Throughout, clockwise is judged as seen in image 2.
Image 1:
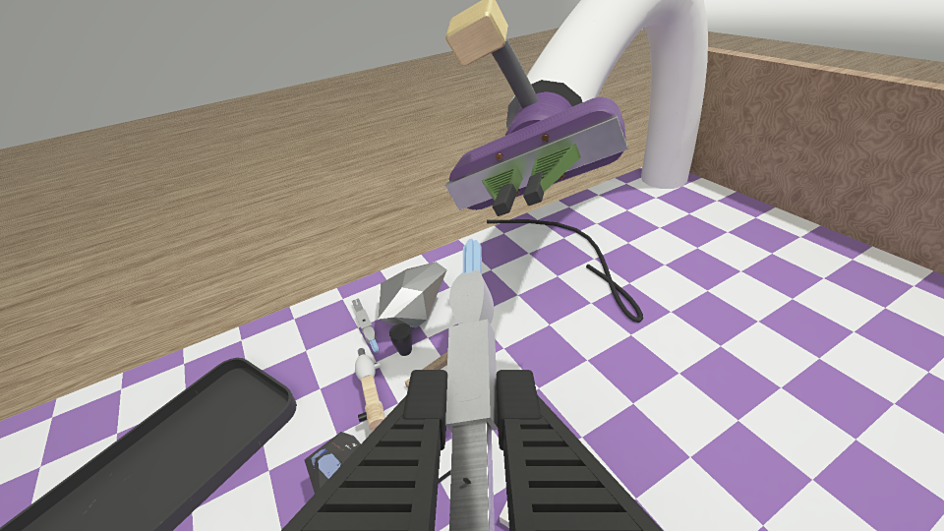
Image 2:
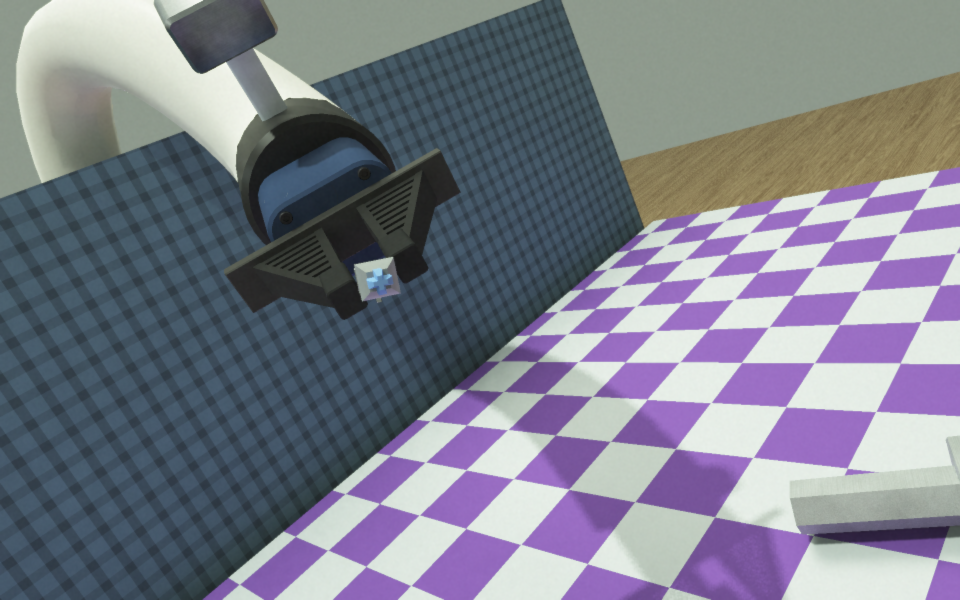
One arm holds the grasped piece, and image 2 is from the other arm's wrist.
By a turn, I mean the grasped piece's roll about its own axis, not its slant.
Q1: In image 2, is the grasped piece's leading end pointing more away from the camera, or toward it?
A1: toward
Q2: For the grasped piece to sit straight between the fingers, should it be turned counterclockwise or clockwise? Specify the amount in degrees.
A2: counterclockwise, 19°
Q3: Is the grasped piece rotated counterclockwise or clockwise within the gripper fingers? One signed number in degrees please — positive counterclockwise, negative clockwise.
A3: -19
